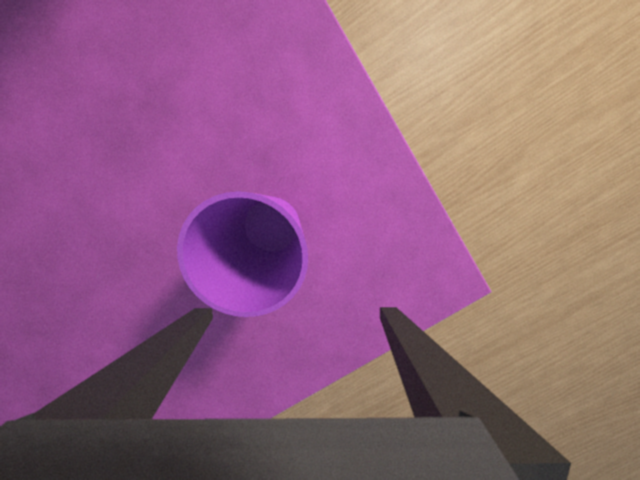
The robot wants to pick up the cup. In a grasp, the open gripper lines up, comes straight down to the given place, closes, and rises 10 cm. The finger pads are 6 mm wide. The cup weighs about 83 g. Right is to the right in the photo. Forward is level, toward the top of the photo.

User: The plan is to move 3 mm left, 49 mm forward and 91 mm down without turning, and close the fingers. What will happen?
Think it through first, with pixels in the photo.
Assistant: Open fingertips: (250, 186) and (352, 185)
Their height above the table: 81 mm
Way in: a finger hits the cup at (228, 192).
Answer: A finger hits the cup on the way in.
